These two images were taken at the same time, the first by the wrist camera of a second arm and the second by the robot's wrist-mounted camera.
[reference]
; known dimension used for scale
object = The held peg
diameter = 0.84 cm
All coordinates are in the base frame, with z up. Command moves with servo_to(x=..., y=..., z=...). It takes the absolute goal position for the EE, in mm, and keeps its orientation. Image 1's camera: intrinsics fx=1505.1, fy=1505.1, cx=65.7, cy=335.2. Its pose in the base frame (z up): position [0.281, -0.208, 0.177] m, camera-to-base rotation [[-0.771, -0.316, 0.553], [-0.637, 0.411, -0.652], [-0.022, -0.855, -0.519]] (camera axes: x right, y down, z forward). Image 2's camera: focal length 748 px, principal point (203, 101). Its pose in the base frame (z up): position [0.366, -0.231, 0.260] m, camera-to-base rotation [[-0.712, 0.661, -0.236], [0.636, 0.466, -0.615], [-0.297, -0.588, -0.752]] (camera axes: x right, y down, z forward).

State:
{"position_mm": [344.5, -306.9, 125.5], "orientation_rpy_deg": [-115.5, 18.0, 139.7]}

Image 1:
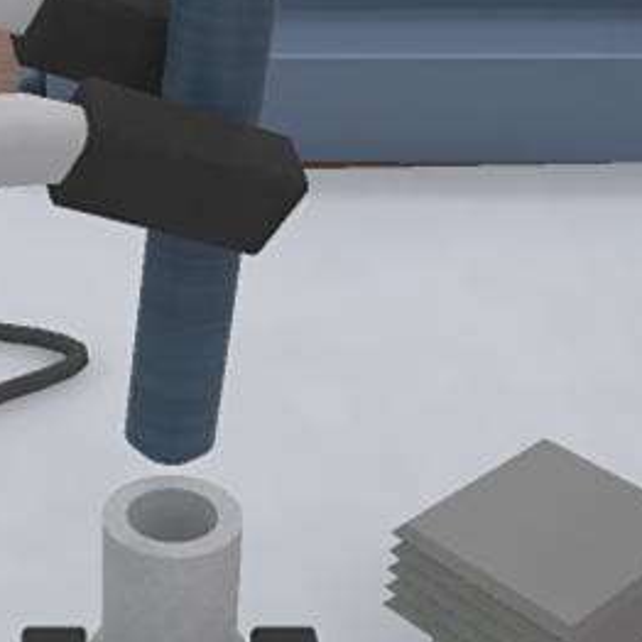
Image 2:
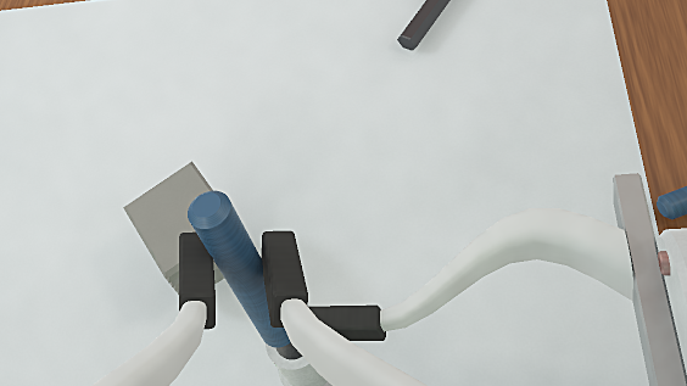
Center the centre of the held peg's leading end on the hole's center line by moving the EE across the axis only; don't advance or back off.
servo_to(x=343.4, y=-306.3, z=125.5)
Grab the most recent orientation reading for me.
[-115.5, 18.0, 139.7]
